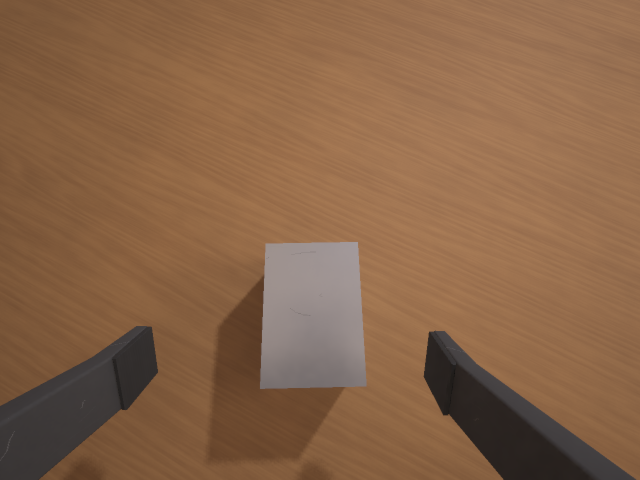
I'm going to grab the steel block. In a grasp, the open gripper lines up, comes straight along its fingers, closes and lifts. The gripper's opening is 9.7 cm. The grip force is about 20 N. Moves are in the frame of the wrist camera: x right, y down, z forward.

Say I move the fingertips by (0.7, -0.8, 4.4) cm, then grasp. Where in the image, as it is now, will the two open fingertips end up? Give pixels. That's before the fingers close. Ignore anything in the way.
(219, 300) and (406, 303)

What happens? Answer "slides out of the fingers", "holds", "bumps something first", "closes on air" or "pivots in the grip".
holds
